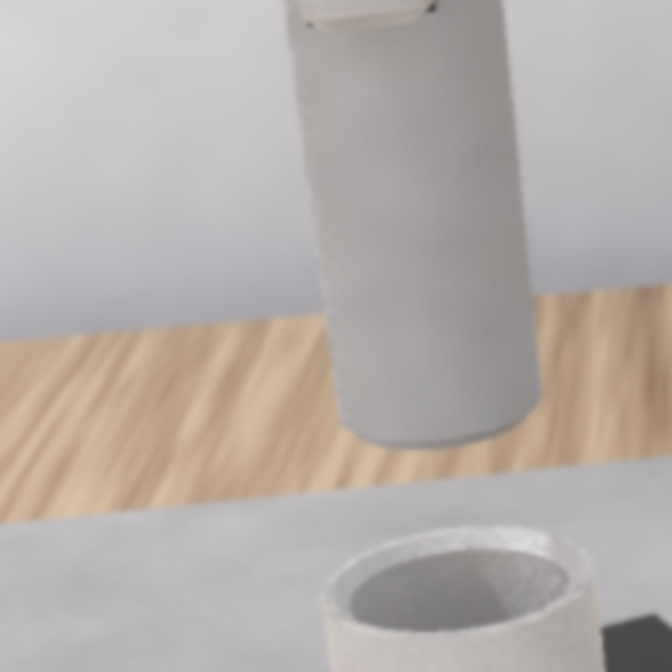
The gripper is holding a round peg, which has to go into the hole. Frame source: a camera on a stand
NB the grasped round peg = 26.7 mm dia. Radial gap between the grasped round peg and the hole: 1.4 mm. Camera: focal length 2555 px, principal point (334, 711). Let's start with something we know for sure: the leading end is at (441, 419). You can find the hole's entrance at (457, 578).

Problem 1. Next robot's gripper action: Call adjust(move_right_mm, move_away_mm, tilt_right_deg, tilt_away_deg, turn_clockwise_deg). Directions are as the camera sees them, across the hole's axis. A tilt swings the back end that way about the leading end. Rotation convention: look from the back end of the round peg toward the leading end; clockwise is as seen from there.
adjust(-0.5, -5.6, 0, 0, 0)
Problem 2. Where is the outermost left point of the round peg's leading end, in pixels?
(356, 430)
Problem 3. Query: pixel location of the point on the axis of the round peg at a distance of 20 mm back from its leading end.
(424, 271)
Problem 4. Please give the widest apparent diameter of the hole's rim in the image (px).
223
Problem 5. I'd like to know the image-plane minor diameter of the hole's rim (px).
86
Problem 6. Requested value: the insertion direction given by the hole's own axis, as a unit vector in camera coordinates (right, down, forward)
[0.13, 0.89, 0.43]
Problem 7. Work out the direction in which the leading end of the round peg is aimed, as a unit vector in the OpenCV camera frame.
[0.13, 0.89, 0.43]
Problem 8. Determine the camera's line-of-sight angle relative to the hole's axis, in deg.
67
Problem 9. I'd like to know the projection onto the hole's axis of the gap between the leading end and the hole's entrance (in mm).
20.3
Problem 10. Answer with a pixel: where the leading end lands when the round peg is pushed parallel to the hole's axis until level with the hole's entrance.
(458, 562)
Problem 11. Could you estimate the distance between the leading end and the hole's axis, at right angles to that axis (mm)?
5.6
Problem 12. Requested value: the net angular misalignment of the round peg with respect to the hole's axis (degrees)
0
